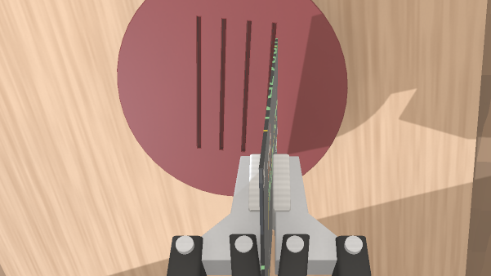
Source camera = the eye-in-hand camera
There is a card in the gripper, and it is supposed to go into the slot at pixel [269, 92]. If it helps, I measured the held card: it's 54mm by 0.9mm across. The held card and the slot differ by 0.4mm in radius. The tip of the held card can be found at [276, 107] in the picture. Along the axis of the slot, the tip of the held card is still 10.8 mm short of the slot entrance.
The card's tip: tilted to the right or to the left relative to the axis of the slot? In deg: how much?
Right, 0.7°
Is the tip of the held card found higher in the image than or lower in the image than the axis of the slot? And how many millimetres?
Lower, 3 mm
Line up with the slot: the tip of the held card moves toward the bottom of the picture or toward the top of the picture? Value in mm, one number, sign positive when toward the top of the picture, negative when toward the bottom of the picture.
3
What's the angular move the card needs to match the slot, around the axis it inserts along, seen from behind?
3.7 degrees clockwise
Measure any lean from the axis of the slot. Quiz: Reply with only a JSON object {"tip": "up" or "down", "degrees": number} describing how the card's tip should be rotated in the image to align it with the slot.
{"tip": "down", "degrees": 10.3}
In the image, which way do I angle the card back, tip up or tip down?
Tip down
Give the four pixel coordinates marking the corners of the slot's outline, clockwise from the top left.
[272, 24], [276, 25], [267, 151], [263, 151]
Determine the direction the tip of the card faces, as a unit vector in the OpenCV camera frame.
[0.04, -0.58, 0.81]
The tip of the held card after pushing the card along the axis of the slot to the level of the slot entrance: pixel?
[276, 100]
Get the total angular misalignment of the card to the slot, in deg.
10.3°
